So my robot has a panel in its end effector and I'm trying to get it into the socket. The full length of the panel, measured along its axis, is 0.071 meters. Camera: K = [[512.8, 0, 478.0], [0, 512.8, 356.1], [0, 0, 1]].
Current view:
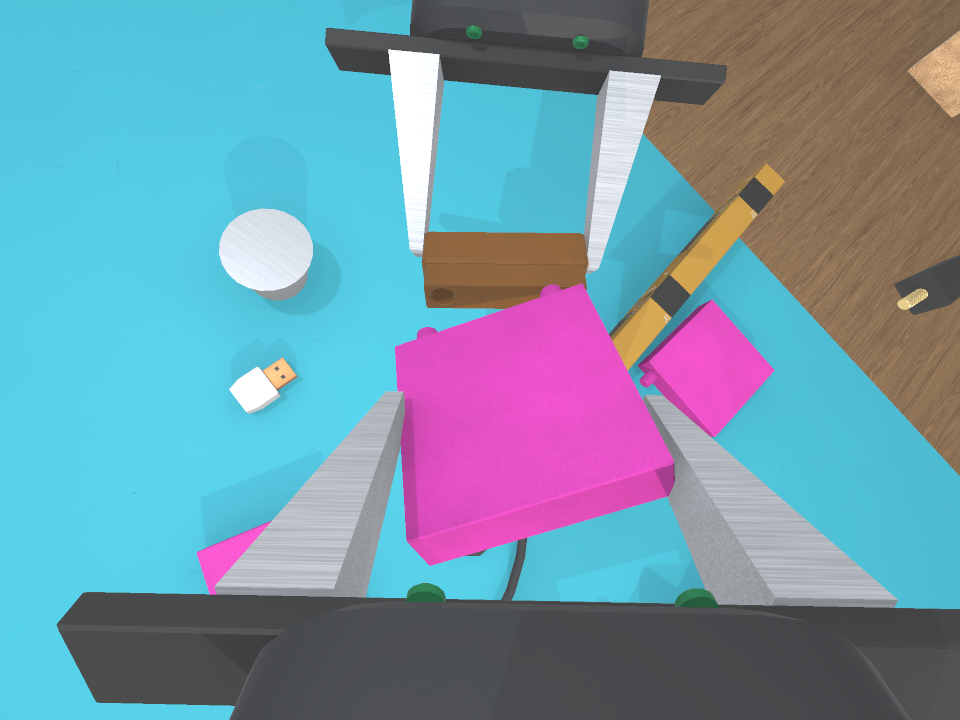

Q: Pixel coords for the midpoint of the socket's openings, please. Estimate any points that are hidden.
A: (504, 297)
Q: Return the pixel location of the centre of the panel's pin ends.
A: (488, 313)
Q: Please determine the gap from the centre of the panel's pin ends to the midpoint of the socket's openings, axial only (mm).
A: 9 mm
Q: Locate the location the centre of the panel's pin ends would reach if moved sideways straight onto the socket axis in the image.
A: (504, 319)
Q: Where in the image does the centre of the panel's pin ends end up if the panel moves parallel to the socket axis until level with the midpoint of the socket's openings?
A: (488, 291)
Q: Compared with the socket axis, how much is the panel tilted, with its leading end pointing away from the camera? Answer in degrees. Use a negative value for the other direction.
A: 13
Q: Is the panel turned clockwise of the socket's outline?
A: No.
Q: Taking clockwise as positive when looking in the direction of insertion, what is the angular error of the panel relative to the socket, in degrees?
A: -16°
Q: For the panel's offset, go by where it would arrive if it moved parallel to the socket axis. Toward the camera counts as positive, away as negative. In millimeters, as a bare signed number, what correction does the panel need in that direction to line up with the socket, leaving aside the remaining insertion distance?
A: -3
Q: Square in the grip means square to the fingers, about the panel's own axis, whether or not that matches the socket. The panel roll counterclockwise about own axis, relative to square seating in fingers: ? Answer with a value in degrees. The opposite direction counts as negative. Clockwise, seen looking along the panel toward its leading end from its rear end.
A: 17
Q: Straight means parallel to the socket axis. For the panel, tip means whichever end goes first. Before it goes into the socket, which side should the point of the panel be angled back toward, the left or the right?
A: It should be angled back toward the right.
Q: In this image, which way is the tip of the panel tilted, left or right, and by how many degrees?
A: Left, 10 degrees
